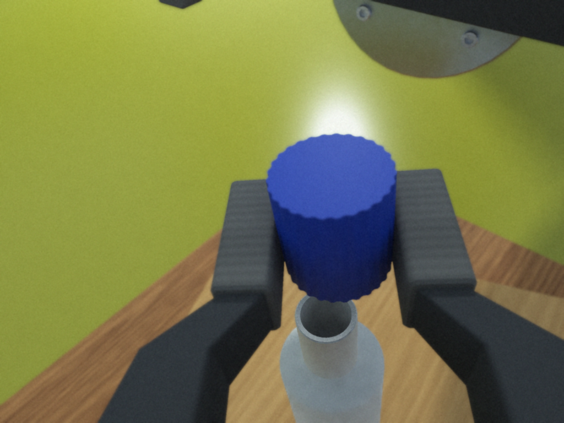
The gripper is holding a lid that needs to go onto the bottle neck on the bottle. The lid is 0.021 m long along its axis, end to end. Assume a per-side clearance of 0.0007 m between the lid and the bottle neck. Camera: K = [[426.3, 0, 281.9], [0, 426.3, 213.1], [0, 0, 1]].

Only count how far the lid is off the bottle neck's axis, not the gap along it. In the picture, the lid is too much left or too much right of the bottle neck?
Too much right
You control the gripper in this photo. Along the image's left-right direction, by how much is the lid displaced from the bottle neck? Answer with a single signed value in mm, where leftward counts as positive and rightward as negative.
-4 mm
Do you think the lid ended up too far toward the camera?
No
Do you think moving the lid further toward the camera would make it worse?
No
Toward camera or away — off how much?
1 mm away from the camera.
